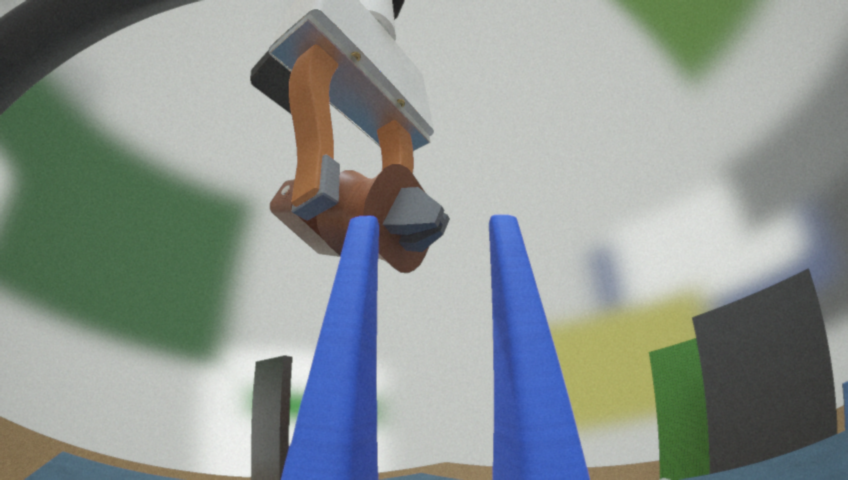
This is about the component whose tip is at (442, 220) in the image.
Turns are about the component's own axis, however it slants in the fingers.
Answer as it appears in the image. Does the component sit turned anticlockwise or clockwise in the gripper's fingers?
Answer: Clockwise
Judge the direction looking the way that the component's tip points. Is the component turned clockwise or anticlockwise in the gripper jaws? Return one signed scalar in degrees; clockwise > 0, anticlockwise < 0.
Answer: -14
